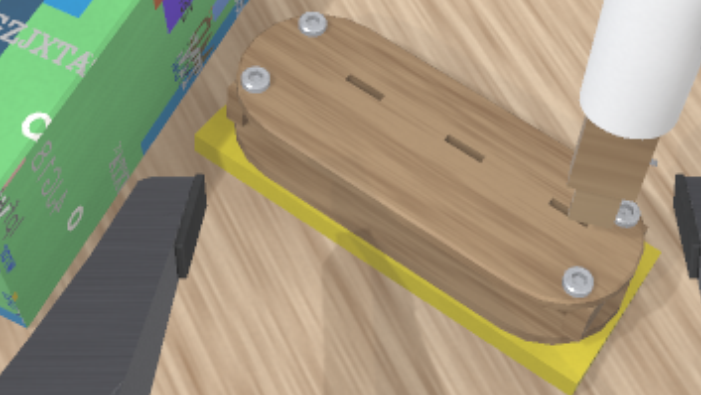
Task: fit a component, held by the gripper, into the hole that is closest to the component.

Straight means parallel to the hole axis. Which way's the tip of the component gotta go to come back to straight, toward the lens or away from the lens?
Toward
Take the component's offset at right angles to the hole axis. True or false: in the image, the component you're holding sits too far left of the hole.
False
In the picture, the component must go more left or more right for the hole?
More left
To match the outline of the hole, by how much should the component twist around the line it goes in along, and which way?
Clockwise, 22°.
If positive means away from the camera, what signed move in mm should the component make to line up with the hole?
+4.3 mm
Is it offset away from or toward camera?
Toward
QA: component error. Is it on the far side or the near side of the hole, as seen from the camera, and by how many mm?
Near side, 4.3 mm
